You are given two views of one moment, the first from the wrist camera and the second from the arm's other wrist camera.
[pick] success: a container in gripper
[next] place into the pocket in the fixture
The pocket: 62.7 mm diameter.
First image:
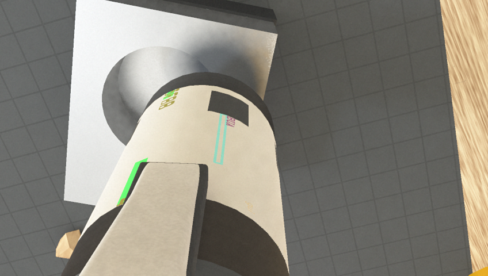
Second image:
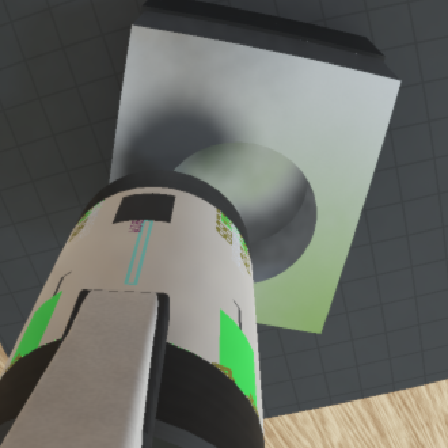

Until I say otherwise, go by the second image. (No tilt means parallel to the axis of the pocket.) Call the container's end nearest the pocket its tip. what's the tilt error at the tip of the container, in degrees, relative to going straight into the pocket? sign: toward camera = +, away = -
-4°
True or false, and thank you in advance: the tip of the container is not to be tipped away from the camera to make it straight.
True
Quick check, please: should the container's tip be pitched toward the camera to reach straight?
Yes
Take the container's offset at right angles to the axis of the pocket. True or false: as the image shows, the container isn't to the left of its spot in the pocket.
False
